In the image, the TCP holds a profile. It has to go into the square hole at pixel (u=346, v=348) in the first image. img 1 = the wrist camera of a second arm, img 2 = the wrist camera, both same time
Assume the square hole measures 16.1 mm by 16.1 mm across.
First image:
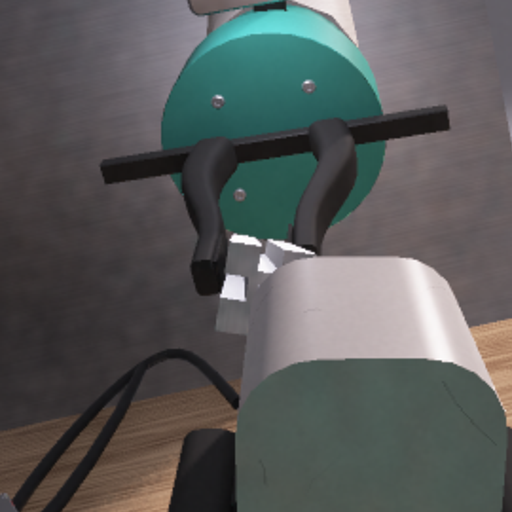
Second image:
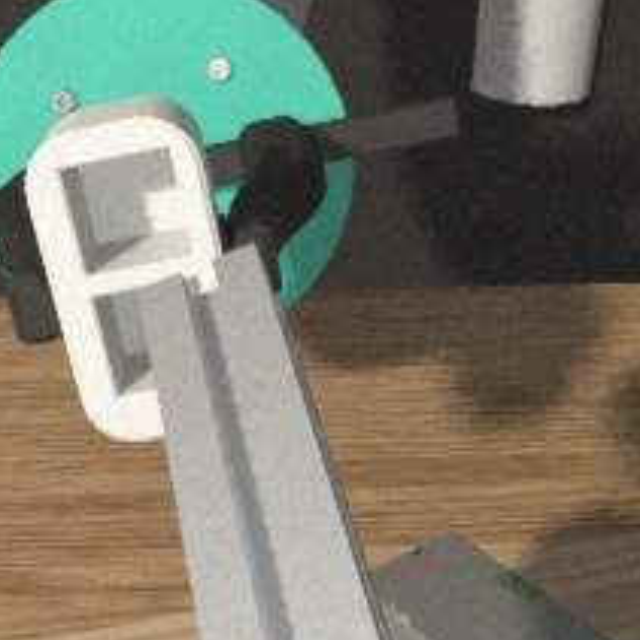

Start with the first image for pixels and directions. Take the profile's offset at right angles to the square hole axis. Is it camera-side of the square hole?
No.
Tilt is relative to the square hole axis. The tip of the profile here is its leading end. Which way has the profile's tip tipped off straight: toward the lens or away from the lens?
Toward the lens, by 21°.
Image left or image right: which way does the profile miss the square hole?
Image left
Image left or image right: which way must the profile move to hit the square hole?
Image right
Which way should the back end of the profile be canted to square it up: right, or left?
It should be canted right.
